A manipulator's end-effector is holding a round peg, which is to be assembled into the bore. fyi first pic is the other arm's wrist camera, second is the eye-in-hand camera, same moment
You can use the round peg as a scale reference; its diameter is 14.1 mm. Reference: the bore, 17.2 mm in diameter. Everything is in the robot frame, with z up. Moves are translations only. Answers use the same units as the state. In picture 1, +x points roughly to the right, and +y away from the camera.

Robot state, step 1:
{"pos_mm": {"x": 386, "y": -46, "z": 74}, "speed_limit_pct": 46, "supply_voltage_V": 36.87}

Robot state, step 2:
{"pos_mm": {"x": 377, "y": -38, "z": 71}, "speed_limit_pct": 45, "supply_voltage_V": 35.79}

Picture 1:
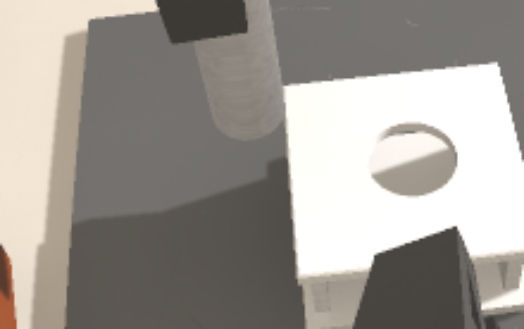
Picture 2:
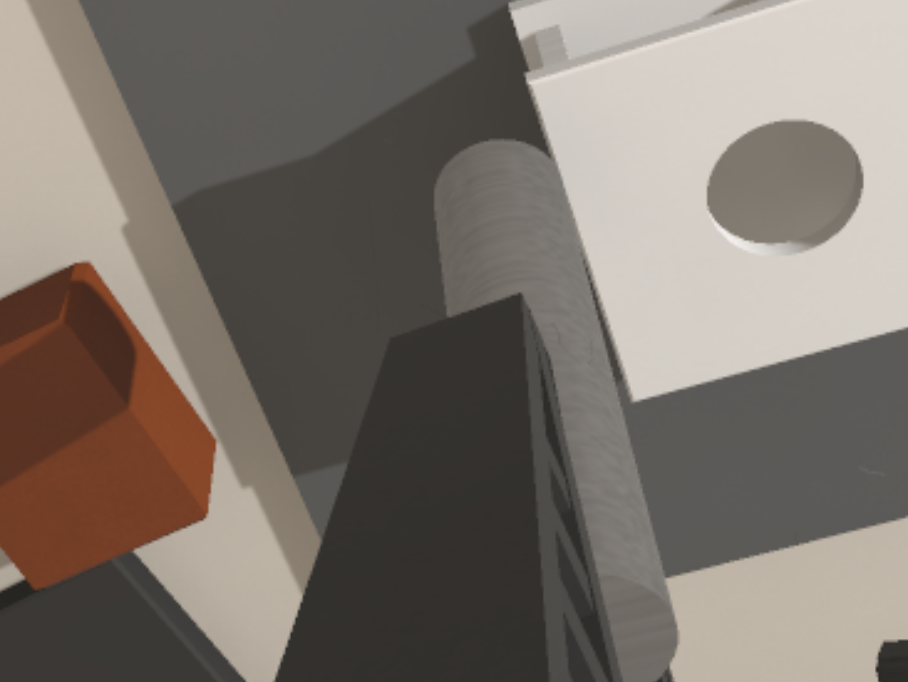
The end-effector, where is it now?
{"x": 377, "y": -38, "z": 71}

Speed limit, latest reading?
45%

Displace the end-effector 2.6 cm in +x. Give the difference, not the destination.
{"x": 26, "y": 0, "z": 0}
